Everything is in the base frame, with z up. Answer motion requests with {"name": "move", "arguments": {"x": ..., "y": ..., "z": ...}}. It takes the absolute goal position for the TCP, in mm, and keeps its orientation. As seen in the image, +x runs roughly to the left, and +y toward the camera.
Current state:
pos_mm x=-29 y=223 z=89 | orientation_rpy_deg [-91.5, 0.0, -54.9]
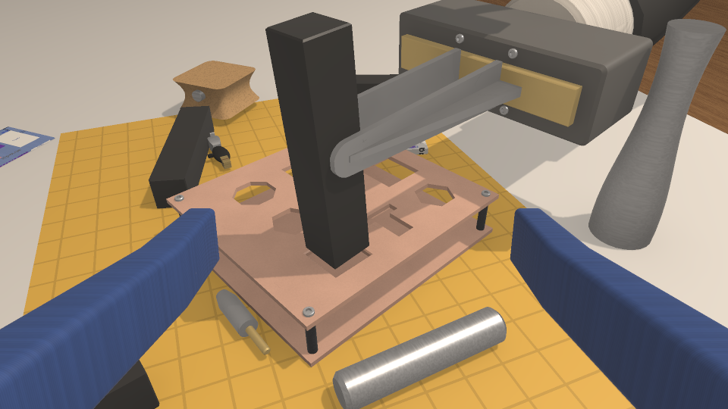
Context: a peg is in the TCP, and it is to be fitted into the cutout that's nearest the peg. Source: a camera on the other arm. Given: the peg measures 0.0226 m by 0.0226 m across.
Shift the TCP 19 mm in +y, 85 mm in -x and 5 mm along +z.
{"name": "move", "arguments": {"x": -114, "y": 242, "z": 94}}
